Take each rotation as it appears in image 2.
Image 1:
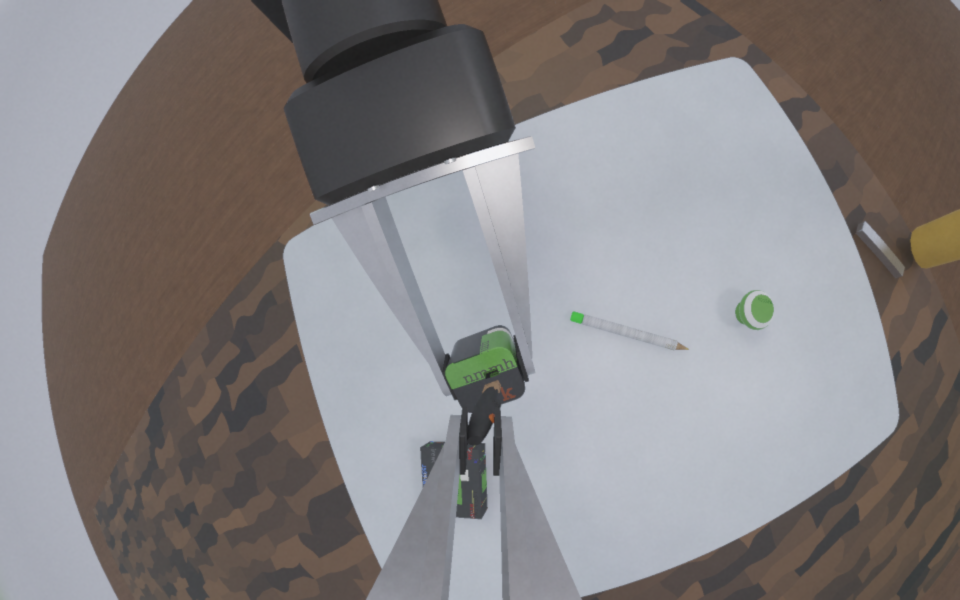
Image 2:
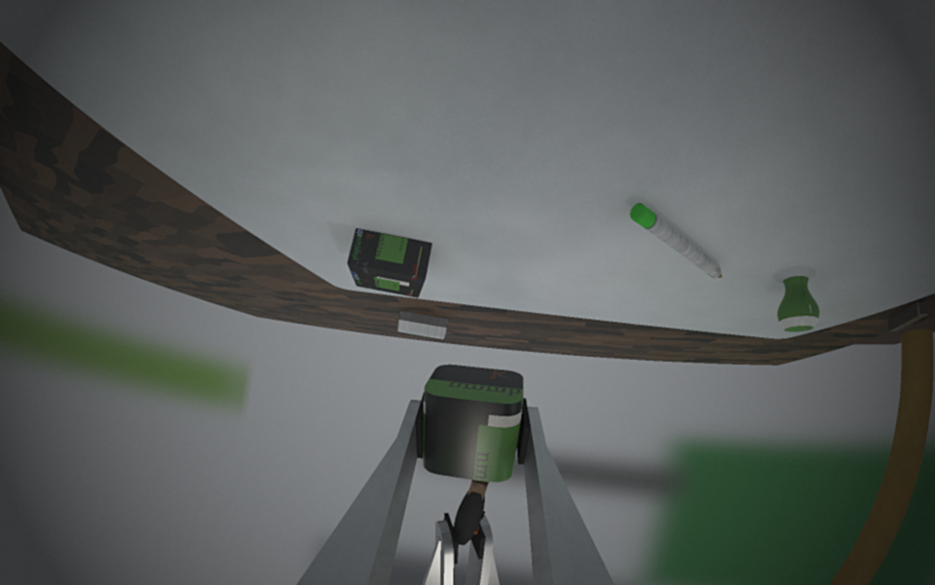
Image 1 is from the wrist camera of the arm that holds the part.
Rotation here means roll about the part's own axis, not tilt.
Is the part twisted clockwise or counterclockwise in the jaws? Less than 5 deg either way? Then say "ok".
Clockwise
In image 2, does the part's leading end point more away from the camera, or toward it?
Toward
